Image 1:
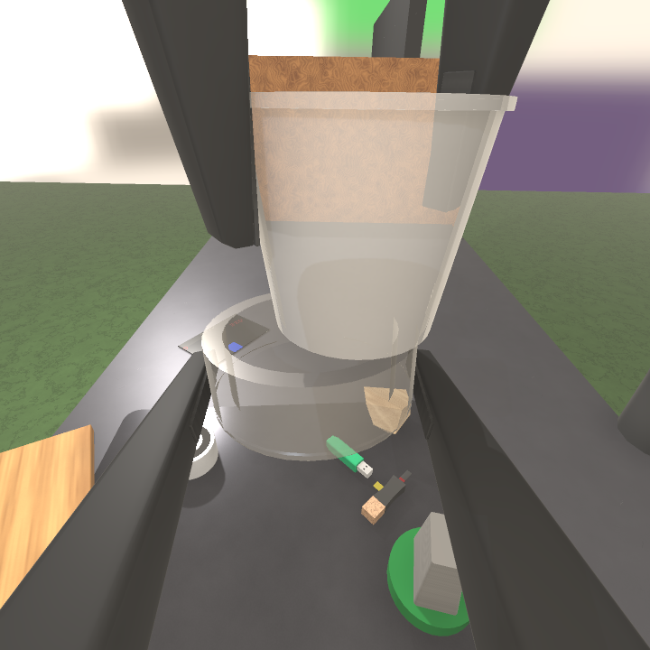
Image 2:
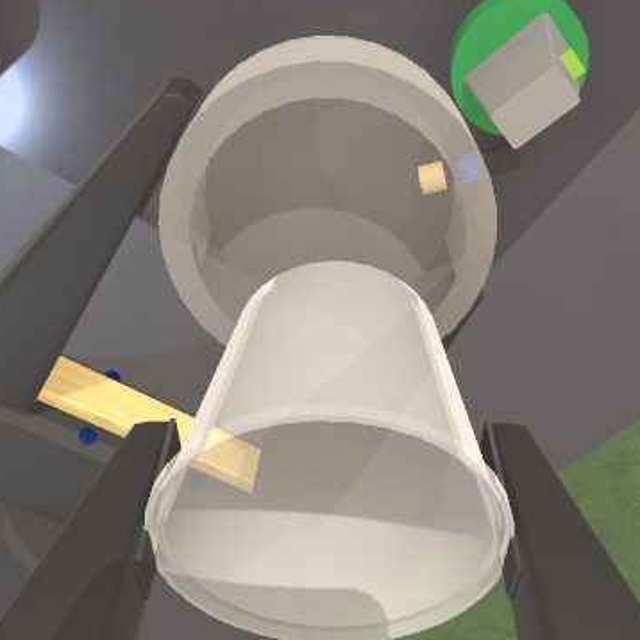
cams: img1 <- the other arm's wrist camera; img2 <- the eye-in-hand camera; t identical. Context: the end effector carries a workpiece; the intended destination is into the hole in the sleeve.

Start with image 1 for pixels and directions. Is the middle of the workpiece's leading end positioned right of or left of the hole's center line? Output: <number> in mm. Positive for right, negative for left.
12.1
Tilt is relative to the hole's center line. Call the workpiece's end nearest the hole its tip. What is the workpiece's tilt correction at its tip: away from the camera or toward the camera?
The tip needs 5° toward the camera.
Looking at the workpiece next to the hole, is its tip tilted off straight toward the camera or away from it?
Its tip is tilted off away from the camera.
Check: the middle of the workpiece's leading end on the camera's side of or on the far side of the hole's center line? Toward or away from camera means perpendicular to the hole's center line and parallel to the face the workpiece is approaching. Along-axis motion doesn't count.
Camera's side
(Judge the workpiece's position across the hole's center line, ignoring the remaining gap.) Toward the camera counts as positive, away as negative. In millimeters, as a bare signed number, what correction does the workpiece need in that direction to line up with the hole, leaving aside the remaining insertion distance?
-14.0
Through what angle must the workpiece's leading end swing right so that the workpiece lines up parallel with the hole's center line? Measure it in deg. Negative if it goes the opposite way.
2
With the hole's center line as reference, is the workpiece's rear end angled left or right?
Right
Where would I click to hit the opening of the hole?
(310, 324)
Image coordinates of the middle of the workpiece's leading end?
(352, 314)
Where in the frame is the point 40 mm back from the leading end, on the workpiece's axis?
(362, 146)
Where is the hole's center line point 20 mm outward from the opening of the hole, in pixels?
(307, 262)
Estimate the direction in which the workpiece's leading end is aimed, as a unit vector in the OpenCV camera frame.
[-0.01, 0.86, 0.52]
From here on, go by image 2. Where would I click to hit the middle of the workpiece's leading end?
(336, 348)
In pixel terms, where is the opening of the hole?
(328, 242)
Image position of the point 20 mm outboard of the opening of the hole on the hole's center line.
(327, 290)
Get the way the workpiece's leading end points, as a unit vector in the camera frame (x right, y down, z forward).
[0.01, -0.66, 0.75]
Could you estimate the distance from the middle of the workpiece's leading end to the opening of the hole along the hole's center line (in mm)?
9.6 mm
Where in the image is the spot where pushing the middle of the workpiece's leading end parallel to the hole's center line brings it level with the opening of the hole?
(337, 324)
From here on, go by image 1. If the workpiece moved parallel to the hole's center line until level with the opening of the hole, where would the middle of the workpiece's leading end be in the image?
(352, 346)
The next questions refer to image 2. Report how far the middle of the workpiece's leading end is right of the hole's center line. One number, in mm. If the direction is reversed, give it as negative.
2.0
